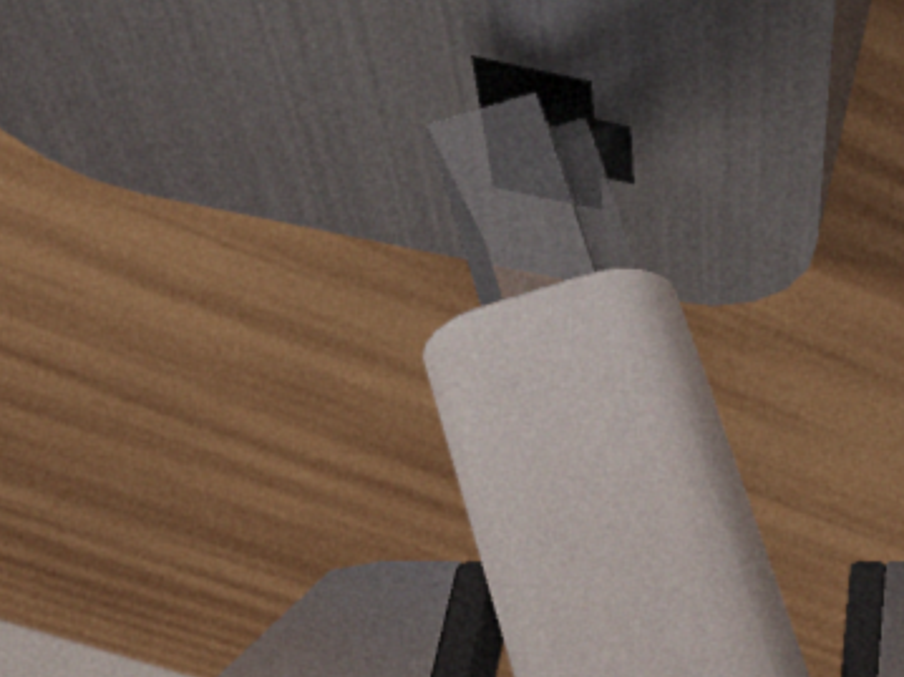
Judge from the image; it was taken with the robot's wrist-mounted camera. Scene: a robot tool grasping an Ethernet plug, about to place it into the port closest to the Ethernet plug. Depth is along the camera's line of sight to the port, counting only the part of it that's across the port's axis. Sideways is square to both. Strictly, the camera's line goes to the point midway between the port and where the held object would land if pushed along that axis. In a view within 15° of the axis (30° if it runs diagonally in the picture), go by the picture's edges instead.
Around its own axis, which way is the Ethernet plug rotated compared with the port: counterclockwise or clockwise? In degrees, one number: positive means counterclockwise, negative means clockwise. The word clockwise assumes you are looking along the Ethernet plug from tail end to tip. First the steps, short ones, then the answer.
Across its tip, its midline runs from [438, 187] to [576, 145]
Matched to the port, that would run from [435, 178] to [579, 154]
So it's rolled about 10° counterclockwise
=> 10

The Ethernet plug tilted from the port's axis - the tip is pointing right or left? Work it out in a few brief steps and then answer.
Tip at [507, 166]
30 mm back along its center line: [639, 582]
If it were straight, that would be at [373, 589]
The difference has a component of 250.1 px right
At about 18.69 px/mm, that's 250.1 / 18.69 = 13.4 mm
Its tail end leans asin(13.4 / 30) = 27° that way, so its tip points left
=> left
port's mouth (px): [540, 136]
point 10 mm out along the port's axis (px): [500, 264]
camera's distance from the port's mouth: 12.8 cm
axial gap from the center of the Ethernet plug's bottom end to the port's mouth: 2.7 mm
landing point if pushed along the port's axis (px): [518, 132]
